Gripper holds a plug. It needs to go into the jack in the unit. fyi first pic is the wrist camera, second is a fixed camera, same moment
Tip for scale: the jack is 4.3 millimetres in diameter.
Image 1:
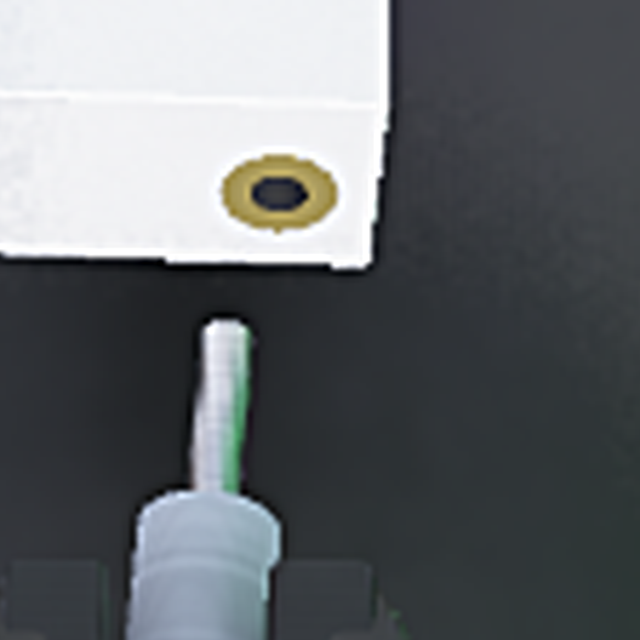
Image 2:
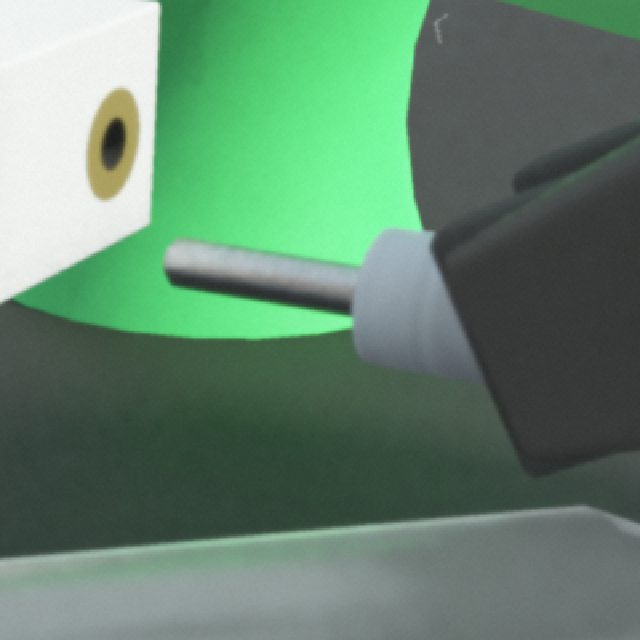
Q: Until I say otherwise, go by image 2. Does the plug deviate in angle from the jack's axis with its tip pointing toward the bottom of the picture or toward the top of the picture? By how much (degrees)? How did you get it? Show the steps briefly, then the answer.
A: Tip at (172, 261)
20 mm back along its center line: (407, 299)
If it were straight, that would be at (411, 307)
The difference has a component of 7.1 px toward the top of the picture
At about 13.5 px/mm, that's 7.1 / 13.5 = 0.5 mm
Its tail end leans asin(0.5 / 20) = 1° that way, so its tip points toward the bottom of the picture
So: 1° down
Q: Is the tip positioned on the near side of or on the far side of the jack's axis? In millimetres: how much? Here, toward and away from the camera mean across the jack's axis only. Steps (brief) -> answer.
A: Image 2: tip at (172, 261), jack at (113, 144)
Image 1: tip at (227, 332), jack at (279, 194)
Let g be the gap along the axis, d the offset away from image 2's camera, and s the offset downward in image 2
s ≈ 8.1 mm
In image 2 it looks 6.1 mm out along the axis: 0.89 g + 0.45 d - 0.01 s = 6.1
In image 1 it looks -3.6 mm across the axis (right is positive): 0.94 d - 0.34 s = -3.6
Solving: g = 7.4 mm, d = -0.9 mm
So: 0.9 mm to the near side
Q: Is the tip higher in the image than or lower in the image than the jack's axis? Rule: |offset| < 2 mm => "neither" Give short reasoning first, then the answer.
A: Tip at (172, 261), jack at (113, 144)
Gap along the axis ≈ 7.4 mm
Pushed straight in, it lands at (88, 244)
Its miss has a component of 103.3 px toward the bottom of the picture
Scale that way ≈ 12.71 px/mm
Offset = 103.3 / 12.71 = 8.1 mm
So: lower
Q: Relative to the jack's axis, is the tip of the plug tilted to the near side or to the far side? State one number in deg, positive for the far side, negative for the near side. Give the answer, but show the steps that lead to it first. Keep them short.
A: If it were straight, the plug would be seen about 65° from end-on
It's seen about 62° from end-on
Its tail end leans 65 - 62 = 3° to the near side, so its tip points to the far side
So: 3
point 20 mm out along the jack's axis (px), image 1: (272, 419)
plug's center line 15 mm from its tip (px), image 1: (212, 495)
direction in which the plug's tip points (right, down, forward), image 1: [0.08, -0.89, 0.45]
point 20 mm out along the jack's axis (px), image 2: (345, 184)
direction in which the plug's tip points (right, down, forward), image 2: [-0.84, -0.19, 0.51]
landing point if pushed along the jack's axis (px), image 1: (231, 253)
